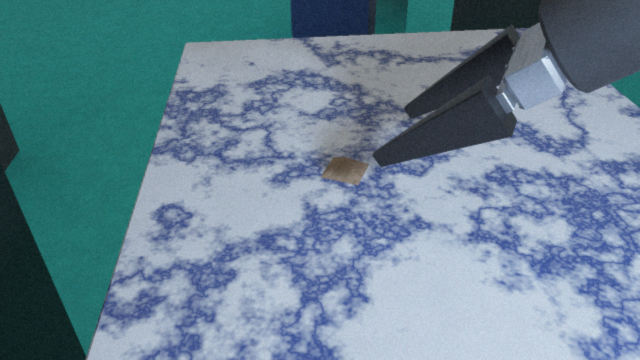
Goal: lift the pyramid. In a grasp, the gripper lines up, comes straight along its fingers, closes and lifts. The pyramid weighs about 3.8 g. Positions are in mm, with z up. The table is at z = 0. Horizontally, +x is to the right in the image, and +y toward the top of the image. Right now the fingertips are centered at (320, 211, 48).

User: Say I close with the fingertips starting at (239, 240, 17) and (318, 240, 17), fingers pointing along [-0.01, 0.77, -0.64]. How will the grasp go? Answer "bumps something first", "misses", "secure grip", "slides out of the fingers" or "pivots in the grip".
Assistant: misses
